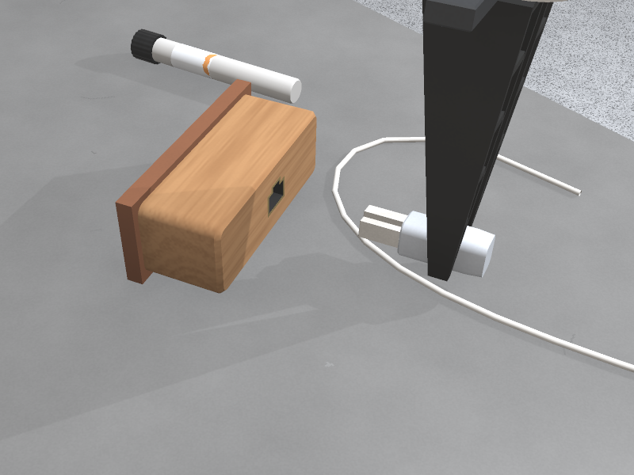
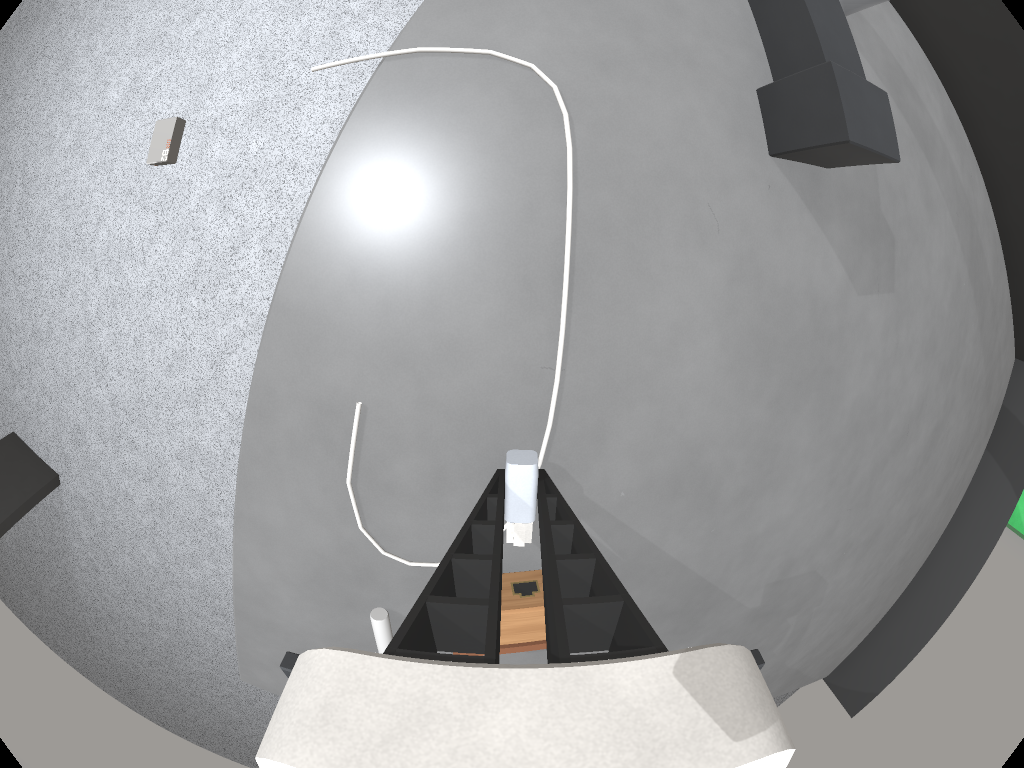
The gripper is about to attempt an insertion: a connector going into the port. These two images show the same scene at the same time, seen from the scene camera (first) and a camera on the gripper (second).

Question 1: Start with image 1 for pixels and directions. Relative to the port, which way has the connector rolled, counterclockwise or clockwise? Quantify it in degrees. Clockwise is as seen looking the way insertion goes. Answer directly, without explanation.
8° clockwise

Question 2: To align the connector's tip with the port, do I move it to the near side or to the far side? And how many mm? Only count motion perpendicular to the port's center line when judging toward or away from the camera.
4.3 mm to the near side
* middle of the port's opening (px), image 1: (276, 196)
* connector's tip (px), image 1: (364, 221)
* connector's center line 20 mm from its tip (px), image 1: (418, 236)
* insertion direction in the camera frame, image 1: [-0.92, -0.27, 0.28]
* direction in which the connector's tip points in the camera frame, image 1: [-0.91, -0.27, 0.30]
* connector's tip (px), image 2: (518, 538)
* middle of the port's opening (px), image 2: (525, 587)
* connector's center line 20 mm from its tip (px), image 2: (520, 505)
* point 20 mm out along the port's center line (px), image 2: (526, 561)
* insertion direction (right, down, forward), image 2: [0.00, 0.95, 0.32]
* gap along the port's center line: 33.1 mm
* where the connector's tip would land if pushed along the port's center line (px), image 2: (517, 584)
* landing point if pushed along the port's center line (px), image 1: (280, 197)

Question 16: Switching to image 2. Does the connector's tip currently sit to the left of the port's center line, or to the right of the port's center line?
left

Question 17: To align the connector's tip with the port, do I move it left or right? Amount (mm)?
3.9 mm right
